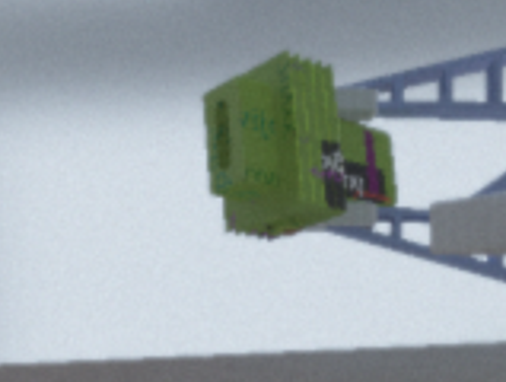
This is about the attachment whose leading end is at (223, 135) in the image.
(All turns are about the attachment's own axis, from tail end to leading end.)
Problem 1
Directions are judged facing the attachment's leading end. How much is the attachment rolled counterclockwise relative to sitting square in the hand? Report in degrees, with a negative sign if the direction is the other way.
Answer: 8.5
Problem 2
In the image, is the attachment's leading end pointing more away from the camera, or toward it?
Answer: Toward
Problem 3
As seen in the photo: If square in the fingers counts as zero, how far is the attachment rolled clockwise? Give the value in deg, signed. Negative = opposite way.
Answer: -8.5
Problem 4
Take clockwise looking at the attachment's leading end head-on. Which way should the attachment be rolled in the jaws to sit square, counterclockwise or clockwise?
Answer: Clockwise
